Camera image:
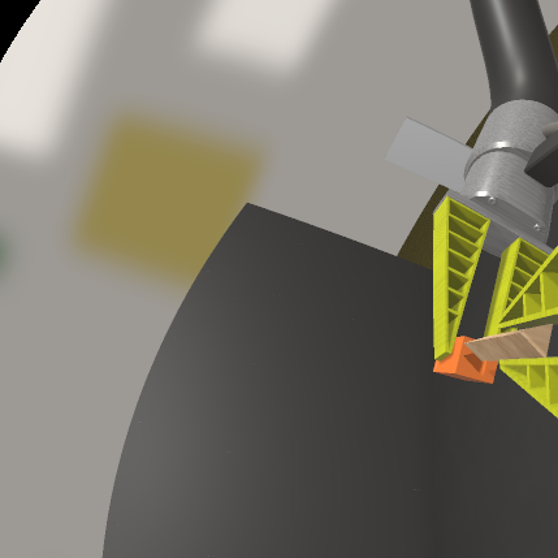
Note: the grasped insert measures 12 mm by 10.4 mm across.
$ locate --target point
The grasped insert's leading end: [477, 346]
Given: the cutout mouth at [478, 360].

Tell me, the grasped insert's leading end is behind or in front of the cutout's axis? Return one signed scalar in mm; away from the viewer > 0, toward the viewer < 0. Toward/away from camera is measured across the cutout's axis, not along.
-4.0
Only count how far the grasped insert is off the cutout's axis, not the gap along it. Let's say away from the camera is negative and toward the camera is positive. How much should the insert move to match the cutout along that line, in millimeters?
-4.0 mm
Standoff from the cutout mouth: 7.9 mm
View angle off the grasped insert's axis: 19°
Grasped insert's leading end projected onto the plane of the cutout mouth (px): [470, 347]
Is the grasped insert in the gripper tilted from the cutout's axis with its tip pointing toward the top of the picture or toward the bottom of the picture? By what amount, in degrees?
1° down
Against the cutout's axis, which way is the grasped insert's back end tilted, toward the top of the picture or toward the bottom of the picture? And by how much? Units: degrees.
1° up
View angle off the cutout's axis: 26°
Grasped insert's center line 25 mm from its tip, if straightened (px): [504, 344]
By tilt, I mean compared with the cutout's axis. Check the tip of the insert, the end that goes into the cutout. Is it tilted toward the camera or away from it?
Away from it
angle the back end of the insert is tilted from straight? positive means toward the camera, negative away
+7°
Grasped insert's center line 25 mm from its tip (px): [498, 344]
